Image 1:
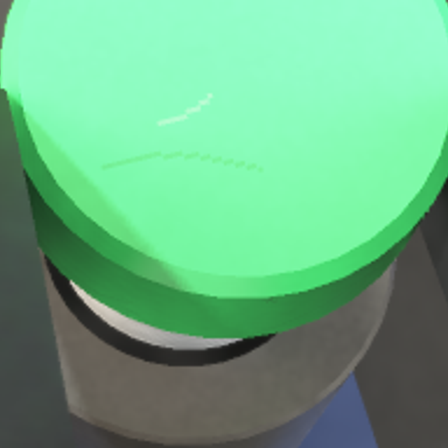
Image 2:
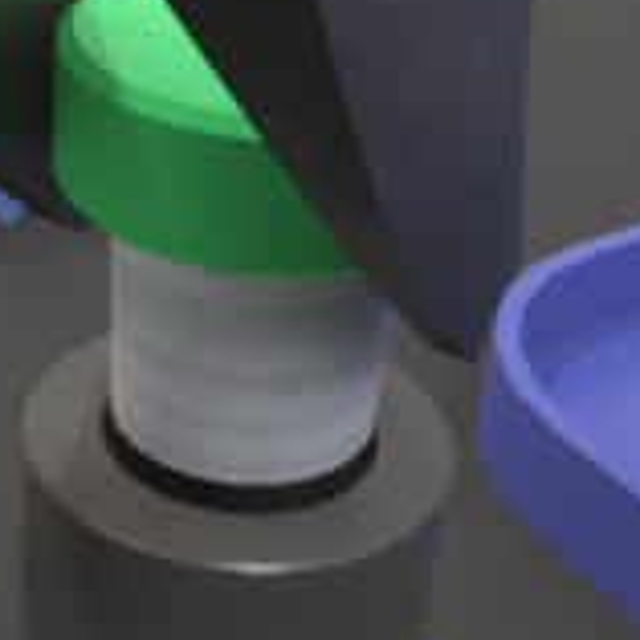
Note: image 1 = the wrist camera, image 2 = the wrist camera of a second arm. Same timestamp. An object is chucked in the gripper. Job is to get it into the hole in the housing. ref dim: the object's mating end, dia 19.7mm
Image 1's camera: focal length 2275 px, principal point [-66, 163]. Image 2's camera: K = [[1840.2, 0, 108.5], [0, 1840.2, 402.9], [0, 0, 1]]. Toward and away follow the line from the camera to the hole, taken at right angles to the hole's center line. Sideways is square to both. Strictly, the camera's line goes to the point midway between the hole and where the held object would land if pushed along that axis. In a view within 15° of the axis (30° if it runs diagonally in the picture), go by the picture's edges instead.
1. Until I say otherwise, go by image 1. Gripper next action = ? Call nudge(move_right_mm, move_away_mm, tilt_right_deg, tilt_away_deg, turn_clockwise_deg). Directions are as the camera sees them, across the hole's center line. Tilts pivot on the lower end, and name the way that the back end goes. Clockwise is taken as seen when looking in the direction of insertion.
nudge(0.0, -0.1, 0, 0, 0)
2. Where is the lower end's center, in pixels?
[184, 221]
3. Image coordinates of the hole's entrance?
[181, 231]
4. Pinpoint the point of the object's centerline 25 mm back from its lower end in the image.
[227, 91]
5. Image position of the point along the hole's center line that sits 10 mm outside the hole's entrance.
[197, 185]
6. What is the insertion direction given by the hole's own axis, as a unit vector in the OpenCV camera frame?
[-0.01, 0.34, 0.94]
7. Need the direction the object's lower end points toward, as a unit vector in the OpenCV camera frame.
[0.00, 0.34, 0.94]
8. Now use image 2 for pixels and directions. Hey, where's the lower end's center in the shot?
[242, 403]
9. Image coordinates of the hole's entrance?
[239, 427]
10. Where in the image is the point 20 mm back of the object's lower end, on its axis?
[265, 152]
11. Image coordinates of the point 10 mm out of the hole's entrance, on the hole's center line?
[250, 310]
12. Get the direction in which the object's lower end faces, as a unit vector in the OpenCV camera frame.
[-0.04, 0.82, 0.57]
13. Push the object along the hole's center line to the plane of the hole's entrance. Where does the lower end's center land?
[239, 427]
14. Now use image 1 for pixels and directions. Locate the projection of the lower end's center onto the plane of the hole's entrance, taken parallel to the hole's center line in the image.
[181, 230]
